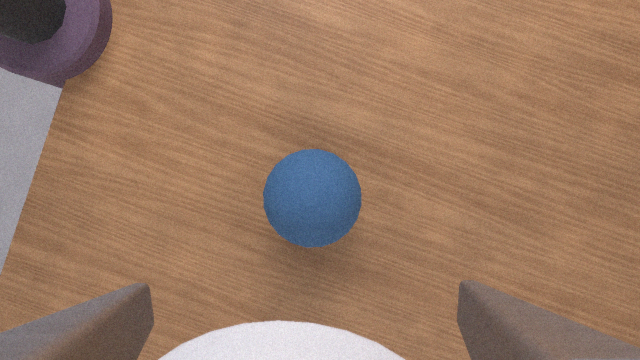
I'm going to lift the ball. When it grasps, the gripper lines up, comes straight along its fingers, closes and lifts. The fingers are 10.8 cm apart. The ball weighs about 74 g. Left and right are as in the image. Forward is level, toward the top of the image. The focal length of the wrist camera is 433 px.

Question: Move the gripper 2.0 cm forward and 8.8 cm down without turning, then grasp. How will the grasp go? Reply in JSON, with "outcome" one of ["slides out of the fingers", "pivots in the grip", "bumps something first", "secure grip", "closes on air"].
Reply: {"outcome": "closes on air"}
